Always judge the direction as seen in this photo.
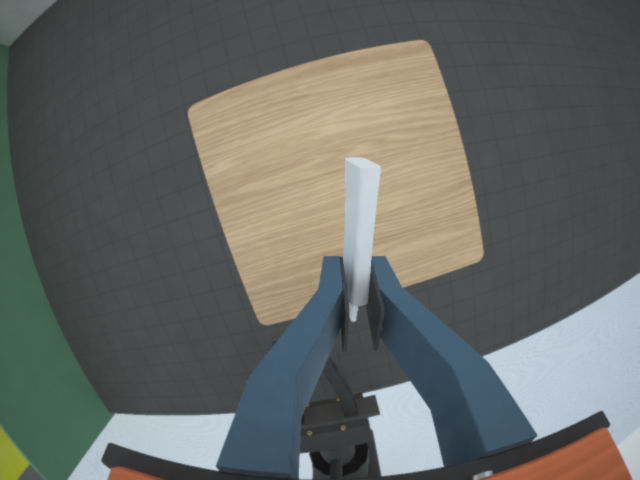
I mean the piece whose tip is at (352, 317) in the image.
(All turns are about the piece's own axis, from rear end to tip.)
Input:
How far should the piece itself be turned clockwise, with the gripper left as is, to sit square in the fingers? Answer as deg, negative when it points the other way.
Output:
16
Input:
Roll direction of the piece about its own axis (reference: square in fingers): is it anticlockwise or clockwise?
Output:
anticlockwise
